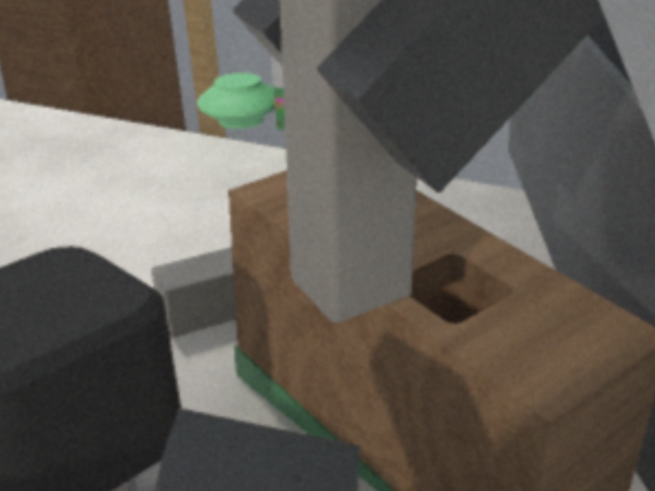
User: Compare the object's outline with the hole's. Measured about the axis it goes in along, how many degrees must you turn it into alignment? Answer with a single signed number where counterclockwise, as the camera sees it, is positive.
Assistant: +8 degrees

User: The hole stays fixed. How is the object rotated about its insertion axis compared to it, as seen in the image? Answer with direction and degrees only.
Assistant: clockwise 8 degrees

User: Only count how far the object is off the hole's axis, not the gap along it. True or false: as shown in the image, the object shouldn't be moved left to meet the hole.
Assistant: True

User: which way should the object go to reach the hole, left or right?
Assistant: right

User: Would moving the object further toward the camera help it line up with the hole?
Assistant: No

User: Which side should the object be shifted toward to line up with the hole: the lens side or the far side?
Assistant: the far side

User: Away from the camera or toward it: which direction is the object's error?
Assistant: Toward the camera.
